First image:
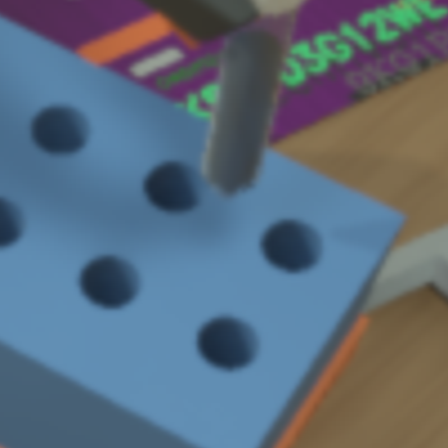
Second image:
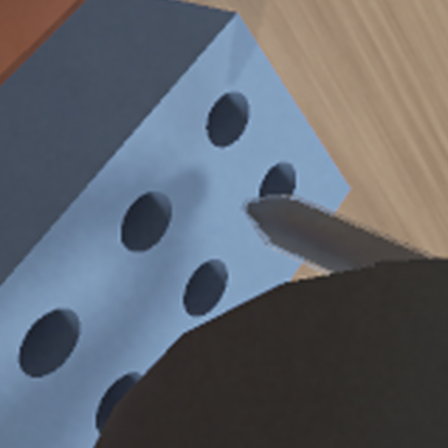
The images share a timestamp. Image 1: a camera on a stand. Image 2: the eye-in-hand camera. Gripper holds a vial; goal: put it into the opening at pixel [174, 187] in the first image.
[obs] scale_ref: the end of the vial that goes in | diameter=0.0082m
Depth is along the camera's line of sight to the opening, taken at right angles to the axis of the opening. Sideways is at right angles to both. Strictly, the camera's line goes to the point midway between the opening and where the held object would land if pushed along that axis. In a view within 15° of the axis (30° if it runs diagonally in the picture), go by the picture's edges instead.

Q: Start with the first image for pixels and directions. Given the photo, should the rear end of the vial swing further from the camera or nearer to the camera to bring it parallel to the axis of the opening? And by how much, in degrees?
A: further, 4.0 degrees
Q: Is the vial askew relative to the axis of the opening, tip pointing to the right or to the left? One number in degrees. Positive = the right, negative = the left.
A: 3.8
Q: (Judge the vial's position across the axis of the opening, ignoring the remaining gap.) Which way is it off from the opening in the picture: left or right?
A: Right
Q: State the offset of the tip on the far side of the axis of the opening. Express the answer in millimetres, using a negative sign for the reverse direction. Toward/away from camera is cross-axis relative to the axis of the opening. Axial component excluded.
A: -5.7
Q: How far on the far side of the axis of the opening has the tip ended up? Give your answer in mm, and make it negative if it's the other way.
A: -5.7
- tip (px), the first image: (227,193)
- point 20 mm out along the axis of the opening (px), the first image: (197,114)
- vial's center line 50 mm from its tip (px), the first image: (264,7)
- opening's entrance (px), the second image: (146,221)
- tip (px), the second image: (246,204)
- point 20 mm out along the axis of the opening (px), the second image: (244,257)
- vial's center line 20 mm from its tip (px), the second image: (348,250)
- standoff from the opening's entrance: 10.9 mm
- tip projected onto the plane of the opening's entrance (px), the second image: (195,188)
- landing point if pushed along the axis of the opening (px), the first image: (213,231)
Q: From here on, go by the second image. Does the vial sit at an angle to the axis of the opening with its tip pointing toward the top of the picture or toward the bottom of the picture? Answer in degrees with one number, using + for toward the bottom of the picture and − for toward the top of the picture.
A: -4.2
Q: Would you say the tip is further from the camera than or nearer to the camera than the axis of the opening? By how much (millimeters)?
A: further, 6.5 mm
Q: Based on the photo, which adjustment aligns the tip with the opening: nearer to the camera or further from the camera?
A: nearer
